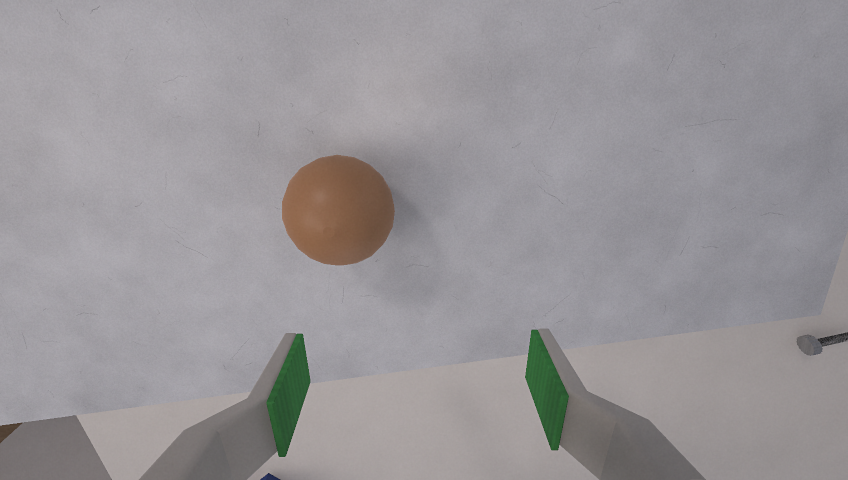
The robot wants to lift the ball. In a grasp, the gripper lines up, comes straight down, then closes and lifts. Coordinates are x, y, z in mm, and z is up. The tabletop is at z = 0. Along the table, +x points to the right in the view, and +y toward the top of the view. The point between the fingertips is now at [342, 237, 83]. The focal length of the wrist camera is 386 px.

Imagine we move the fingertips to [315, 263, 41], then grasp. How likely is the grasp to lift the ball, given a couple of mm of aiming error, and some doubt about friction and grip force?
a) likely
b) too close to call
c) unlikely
c

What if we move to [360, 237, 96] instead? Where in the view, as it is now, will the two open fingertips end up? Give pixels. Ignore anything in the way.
[352, 384] and [592, 379]

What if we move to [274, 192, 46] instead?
[196, 382] and [359, 379]

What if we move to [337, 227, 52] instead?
[316, 328] and [495, 325]

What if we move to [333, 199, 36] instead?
[322, 354] and [477, 351]
